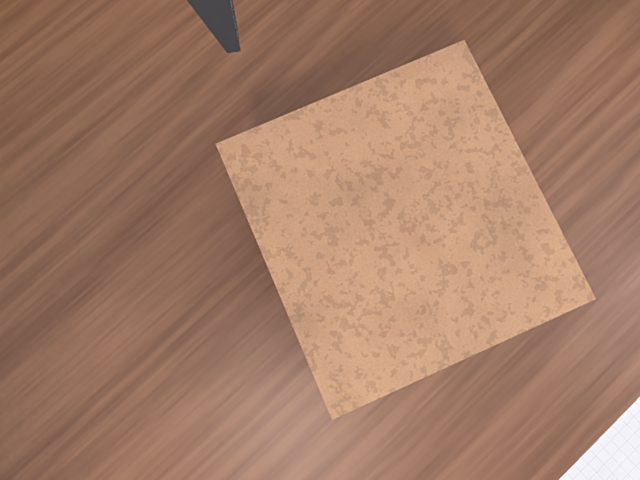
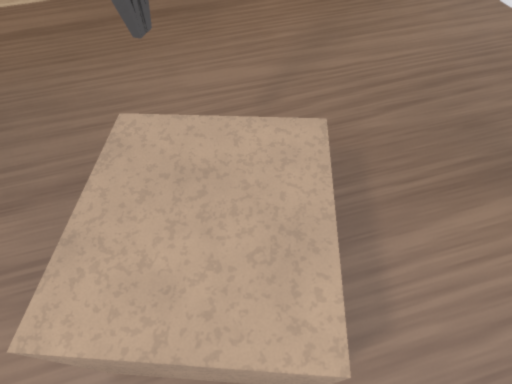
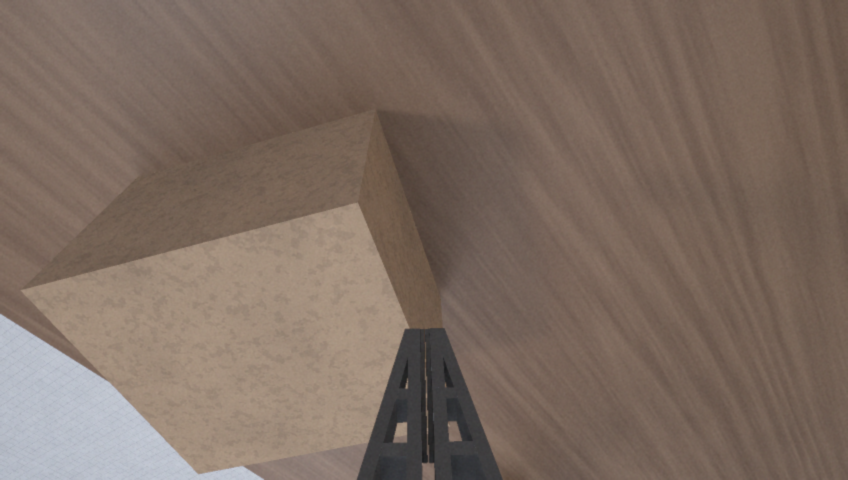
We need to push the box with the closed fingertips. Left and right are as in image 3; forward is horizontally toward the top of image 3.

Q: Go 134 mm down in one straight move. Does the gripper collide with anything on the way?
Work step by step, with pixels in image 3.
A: Path of the gripper's tip: [424, 334] to [419, 142]
Height above the table: 129 mm to -4 mm
After 85 mm, a finger hits the box at [383, 264].
Answer: Yes.
